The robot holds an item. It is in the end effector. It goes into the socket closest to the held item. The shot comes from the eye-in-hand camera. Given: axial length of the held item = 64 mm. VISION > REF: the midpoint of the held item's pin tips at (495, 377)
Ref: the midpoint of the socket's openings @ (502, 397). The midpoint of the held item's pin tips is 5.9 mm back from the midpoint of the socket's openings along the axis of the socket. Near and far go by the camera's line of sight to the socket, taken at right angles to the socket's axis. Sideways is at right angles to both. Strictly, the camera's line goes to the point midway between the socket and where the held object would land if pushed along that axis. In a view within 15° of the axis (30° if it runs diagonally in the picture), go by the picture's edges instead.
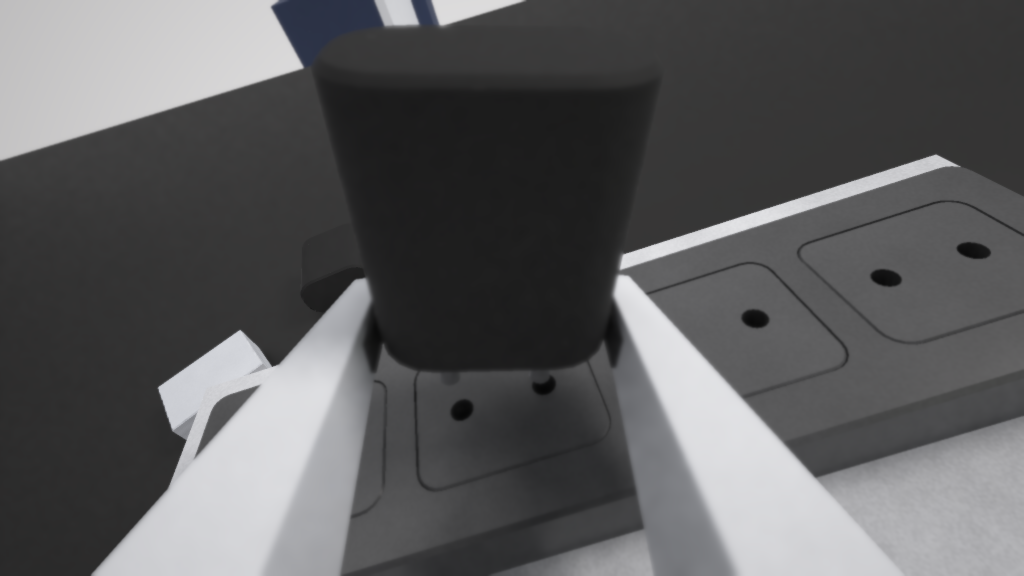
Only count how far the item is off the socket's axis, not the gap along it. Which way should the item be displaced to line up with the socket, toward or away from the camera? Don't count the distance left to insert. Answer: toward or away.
toward
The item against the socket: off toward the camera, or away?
away
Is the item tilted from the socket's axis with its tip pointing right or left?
left
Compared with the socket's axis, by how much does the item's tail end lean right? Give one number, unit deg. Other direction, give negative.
15
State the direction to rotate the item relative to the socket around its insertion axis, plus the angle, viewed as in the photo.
counterclockwise, 8°
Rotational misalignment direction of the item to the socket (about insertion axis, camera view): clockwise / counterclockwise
clockwise
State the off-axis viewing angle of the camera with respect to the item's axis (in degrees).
38°
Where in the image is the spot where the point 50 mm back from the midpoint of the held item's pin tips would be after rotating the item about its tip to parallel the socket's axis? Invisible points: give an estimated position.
(396, 174)
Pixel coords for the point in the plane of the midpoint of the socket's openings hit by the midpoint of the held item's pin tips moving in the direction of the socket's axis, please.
(502, 392)
